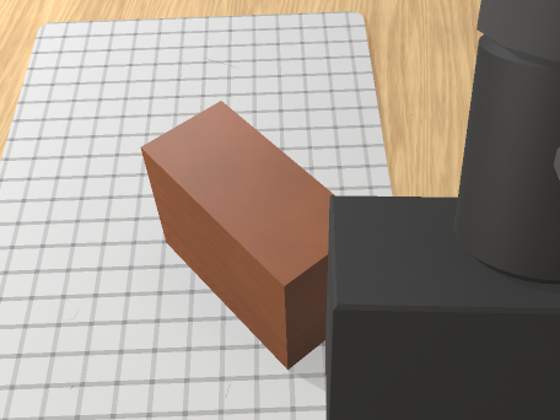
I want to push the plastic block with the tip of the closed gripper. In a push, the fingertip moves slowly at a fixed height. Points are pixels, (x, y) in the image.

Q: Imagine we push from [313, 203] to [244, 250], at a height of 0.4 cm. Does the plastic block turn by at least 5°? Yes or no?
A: Yes
